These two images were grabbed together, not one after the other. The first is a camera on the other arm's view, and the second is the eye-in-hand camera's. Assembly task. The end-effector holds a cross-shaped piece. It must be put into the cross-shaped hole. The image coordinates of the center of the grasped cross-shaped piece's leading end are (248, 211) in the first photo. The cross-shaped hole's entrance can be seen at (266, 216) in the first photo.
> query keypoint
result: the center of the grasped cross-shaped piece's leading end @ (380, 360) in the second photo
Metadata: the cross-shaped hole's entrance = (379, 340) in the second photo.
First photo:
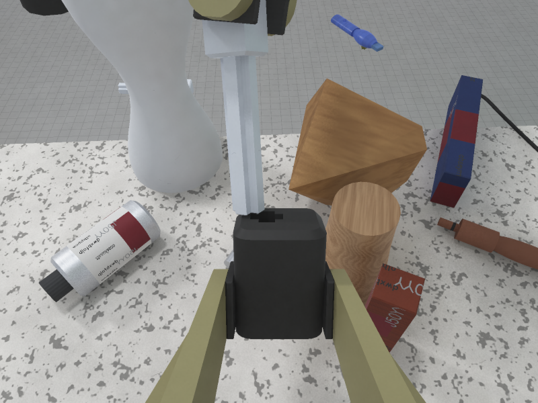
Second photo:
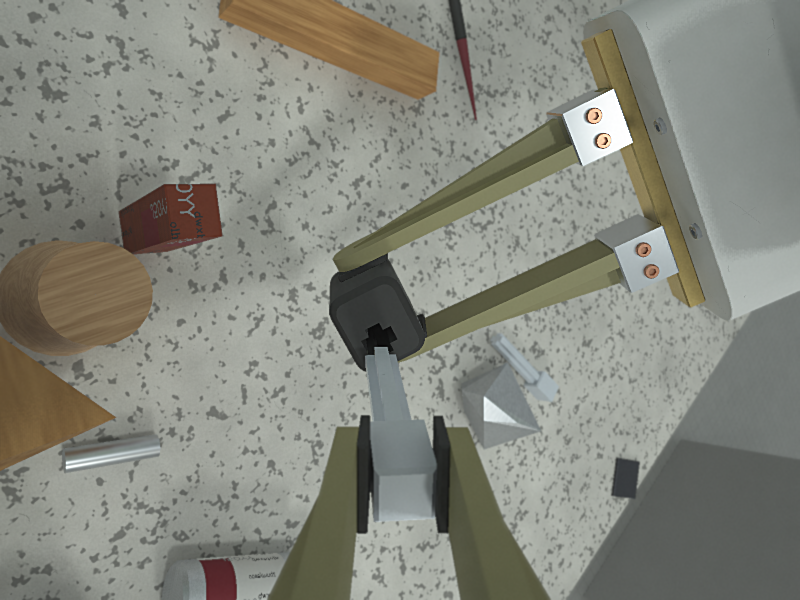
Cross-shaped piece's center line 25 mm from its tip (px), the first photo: (243, 131)
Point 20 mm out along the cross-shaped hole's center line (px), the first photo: (266, 153)
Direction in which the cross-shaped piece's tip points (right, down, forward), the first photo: [0.05, 0.96, 0.29]
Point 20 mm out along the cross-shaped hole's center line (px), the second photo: (384, 364)
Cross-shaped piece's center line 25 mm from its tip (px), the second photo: (387, 399)
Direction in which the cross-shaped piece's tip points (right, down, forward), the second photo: [-0.11, -0.33, 0.94]
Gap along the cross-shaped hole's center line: 1 mm
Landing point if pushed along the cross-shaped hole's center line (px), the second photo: (380, 359)
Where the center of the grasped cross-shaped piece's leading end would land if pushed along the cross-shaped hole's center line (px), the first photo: (248, 213)
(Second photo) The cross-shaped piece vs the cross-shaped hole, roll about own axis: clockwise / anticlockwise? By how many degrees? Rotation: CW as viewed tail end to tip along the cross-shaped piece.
27 deg clockwise
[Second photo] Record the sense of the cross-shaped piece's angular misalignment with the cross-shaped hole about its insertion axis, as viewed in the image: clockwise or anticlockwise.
clockwise
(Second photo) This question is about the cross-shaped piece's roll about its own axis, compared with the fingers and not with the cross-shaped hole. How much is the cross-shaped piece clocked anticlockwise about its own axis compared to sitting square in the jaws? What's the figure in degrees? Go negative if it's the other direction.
0
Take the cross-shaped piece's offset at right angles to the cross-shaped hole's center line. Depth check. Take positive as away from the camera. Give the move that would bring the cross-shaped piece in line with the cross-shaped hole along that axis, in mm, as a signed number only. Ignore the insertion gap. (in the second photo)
-6
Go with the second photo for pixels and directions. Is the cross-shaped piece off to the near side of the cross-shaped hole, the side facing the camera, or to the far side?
far
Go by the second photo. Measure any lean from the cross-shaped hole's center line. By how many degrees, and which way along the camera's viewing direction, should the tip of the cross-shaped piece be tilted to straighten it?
3° away from the camera
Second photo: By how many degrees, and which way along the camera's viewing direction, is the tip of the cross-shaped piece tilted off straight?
3° toward the camera
